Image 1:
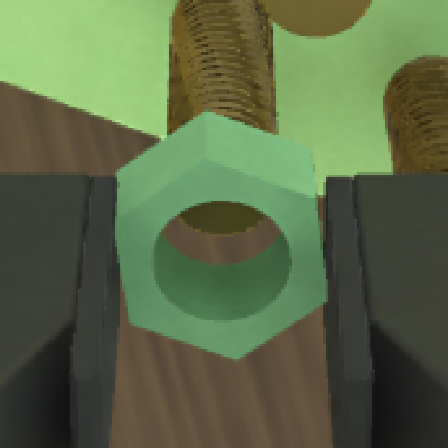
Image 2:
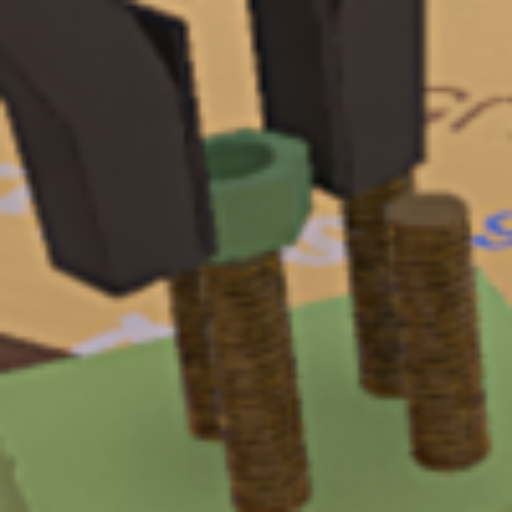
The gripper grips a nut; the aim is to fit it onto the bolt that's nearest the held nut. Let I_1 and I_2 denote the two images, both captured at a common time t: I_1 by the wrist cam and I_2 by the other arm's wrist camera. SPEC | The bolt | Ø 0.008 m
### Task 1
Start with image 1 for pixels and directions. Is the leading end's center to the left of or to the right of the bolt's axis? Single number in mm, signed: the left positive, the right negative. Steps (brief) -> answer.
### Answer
Leading end at (221, 206), bolt at (222, 187)
Gap along the axis ≈ 2.3 mm
Pushed straight on, it lands at (221, 189)
Its miss has a component of 1.0 px to the left
Scale that way ≈ 14.93 px/mm
Offset = 1.0 / 14.93 = 0.1 mm
Final answer: 0.1
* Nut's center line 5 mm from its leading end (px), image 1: (221, 246)
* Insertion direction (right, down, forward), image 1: [0.00, -0.36, 0.93]
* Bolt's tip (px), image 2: (239, 251)
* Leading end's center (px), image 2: (236, 229)
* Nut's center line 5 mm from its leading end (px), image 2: (229, 178)
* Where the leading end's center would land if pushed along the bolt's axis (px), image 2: (239, 252)
